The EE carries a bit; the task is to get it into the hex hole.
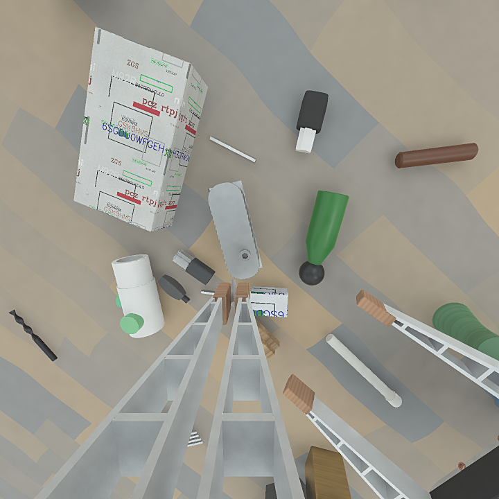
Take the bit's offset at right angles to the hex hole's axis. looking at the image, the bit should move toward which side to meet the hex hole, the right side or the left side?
the right side
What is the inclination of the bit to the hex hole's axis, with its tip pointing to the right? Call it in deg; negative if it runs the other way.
-5
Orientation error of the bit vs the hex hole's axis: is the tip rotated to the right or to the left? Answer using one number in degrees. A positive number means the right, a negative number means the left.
-5
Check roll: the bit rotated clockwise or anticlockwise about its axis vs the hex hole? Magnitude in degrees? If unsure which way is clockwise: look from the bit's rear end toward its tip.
Unclear from this view: probably between 33 degrees clockwise and 11 degrees anticlockwise. I'd look again from closer, or from another side.
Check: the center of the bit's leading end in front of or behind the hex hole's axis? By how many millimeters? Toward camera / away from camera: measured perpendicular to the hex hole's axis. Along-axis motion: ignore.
Behind, 21.9 mm
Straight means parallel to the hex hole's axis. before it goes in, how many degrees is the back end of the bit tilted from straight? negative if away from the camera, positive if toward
+3°
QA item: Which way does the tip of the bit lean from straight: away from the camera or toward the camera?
The tip leans 3° away from the camera.
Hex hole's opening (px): (245, 255)
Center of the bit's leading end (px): (233, 281)
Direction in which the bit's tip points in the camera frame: [-0.11, -0.20, 0.97]
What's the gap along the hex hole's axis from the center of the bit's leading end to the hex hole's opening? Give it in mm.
Hard to tell when looking along the axis: probably 0 to 12 mm. A side view would settle it.
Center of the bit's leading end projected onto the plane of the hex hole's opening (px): (233, 280)
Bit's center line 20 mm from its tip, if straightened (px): (230, 291)
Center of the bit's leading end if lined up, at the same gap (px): (244, 256)
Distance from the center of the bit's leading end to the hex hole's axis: 22.3 mm
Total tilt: 6 degrees
